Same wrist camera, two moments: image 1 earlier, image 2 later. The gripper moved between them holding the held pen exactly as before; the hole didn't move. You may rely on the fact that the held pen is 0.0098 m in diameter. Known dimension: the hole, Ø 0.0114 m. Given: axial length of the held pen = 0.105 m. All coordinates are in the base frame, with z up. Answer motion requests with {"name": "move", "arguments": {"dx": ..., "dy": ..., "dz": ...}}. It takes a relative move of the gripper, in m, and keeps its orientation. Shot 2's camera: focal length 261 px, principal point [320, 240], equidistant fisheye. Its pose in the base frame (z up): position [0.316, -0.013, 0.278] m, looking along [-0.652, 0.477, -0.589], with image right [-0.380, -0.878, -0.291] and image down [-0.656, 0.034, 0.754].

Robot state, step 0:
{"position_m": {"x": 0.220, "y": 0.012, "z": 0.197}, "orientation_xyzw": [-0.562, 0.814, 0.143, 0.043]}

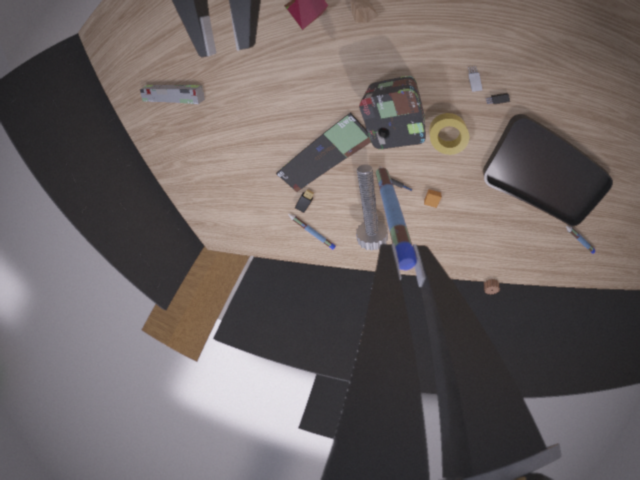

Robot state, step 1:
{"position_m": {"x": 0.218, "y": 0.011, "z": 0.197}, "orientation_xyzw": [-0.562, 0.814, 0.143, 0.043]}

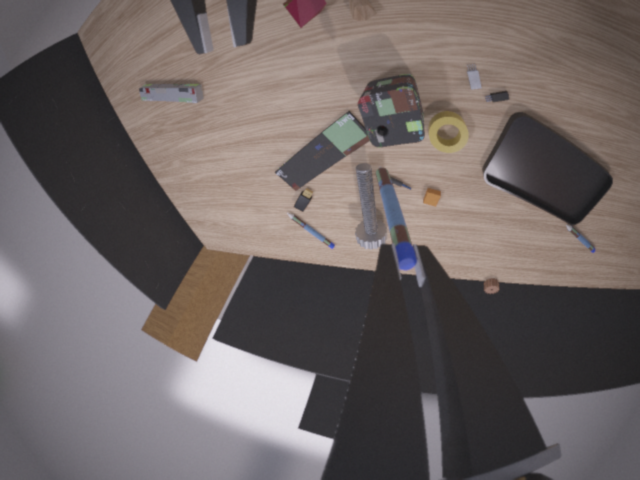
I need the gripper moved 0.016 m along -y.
{"name": "move", "arguments": {"dx": 0.000, "dy": -0.016, "dz": 0.000}}

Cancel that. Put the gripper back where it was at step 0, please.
{"name": "move", "arguments": {"dx": 0.002, "dy": 0.001, "dz": 0.000}}

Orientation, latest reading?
[-0.562, 0.814, 0.143, 0.043]
